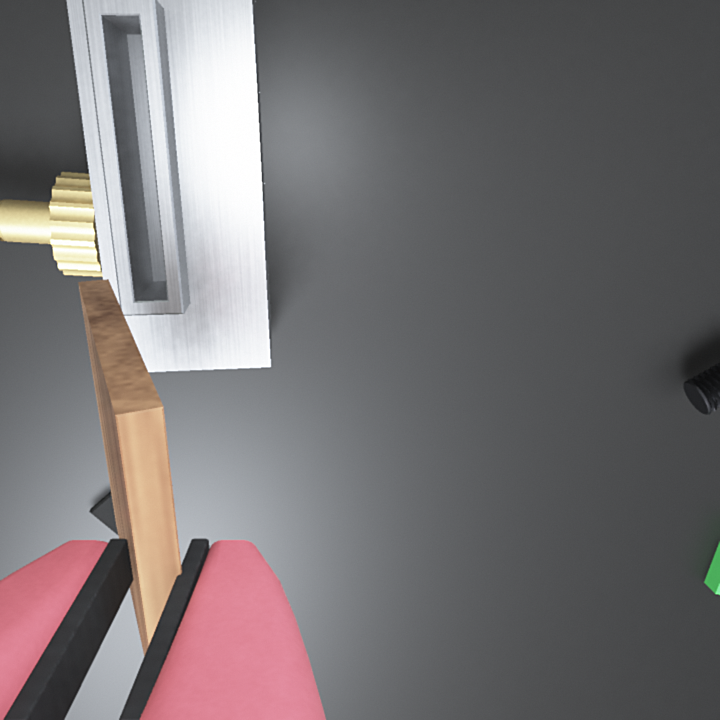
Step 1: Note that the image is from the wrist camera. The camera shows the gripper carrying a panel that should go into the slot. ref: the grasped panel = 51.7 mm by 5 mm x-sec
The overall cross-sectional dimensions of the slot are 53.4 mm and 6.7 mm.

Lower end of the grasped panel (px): (112, 410)
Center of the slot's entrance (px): (136, 167)
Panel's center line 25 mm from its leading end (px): (130, 476)
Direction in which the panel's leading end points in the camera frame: [-0.43, -0.37, 0.82]
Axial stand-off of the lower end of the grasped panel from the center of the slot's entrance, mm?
Hard to tell when looking along the axis: about 6 to 21 mm. A side view would settle it.
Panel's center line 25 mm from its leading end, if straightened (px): (74, 471)
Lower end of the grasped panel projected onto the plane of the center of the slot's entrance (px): (130, 381)
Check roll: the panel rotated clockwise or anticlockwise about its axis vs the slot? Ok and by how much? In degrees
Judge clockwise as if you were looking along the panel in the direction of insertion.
0°
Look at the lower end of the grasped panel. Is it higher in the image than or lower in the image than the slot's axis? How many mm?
Lower, 44 mm
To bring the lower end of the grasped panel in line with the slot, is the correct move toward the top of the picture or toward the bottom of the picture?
Up
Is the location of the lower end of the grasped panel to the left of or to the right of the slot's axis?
Left
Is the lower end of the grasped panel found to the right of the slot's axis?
No
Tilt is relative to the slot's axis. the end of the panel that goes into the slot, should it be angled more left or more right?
right
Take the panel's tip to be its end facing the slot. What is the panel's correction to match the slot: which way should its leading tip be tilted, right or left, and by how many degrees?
Right, 19 degrees
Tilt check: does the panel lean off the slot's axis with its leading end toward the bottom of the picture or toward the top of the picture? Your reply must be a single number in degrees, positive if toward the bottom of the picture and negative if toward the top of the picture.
-5
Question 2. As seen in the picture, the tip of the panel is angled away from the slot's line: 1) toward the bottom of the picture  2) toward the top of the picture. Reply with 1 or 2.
2
